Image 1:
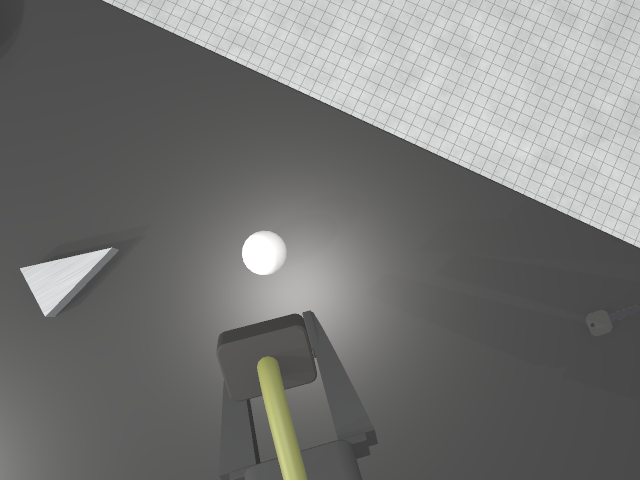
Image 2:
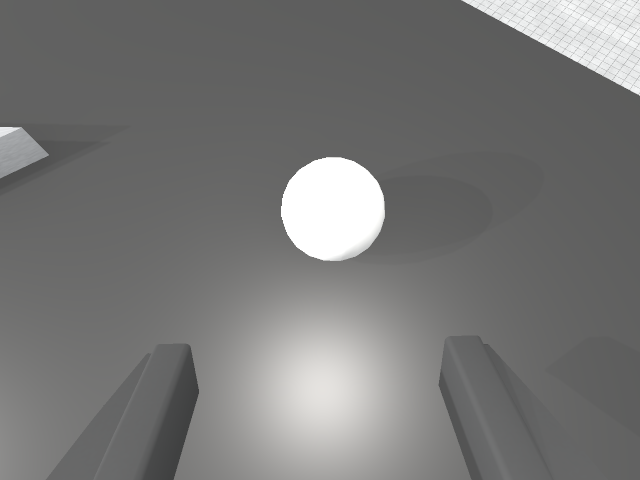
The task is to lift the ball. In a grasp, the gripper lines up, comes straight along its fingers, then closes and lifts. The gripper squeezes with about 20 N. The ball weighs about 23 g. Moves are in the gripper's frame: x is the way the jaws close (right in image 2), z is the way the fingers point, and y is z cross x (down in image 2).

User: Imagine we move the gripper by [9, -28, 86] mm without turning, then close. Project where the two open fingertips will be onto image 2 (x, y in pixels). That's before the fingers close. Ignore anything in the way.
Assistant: [261, 144] and [411, 141]

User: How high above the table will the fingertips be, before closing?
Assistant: 47 mm

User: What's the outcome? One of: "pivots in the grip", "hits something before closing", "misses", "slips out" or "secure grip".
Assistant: misses

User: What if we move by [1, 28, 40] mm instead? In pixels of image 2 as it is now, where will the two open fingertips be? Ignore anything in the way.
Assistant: [237, 347] and [402, 342]

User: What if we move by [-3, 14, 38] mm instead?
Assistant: [219, 315] and [394, 310]

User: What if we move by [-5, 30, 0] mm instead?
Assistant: [191, 458] and [408, 451]

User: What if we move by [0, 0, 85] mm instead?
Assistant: [245, 215] and [384, 211]

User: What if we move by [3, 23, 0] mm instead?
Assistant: [222, 438] and [444, 431]

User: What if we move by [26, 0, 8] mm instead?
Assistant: [313, 342] and [542, 336]
